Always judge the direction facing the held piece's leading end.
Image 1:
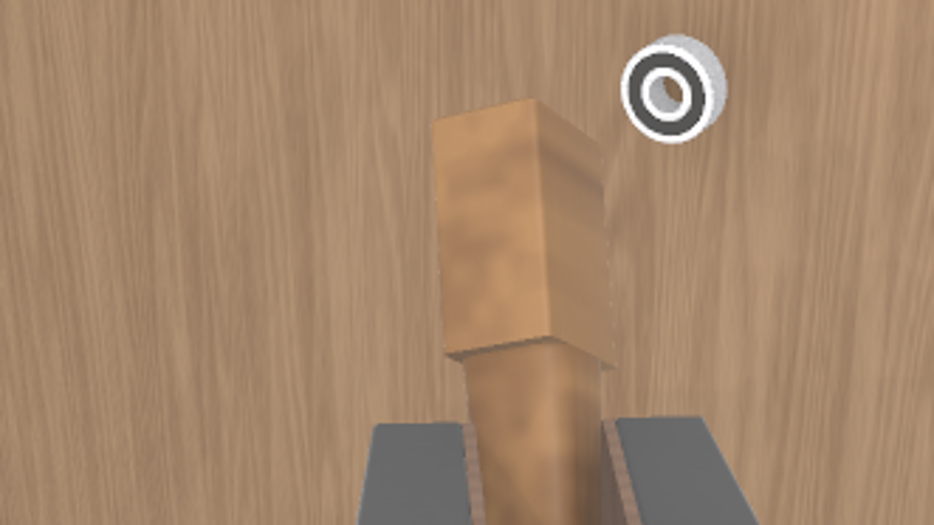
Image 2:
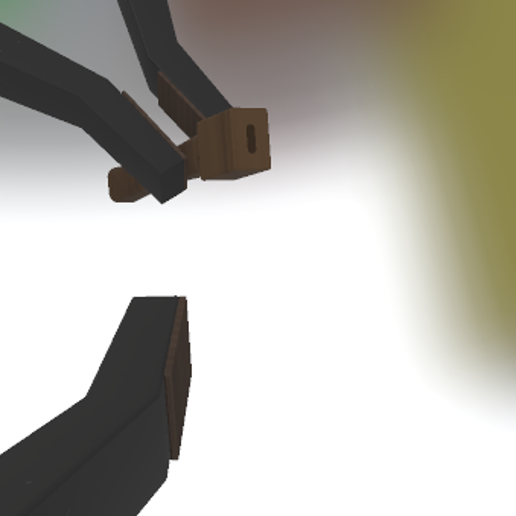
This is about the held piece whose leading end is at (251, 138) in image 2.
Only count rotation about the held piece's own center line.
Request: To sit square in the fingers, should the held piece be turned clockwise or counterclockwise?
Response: counterclockwise
